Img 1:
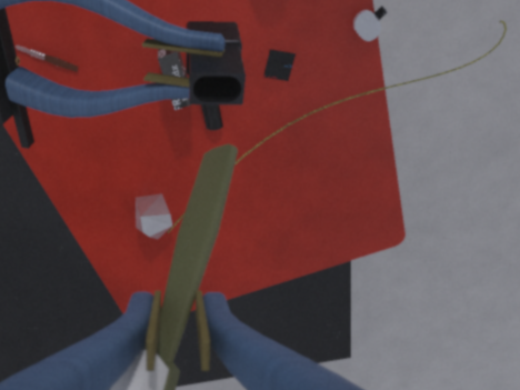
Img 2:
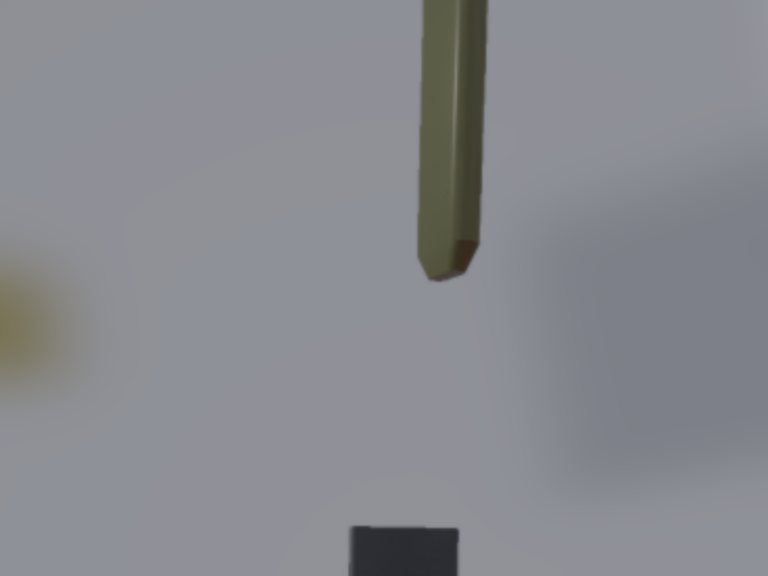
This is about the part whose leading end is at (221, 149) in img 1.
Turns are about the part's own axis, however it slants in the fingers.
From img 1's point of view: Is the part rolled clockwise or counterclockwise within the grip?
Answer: Counterclockwise
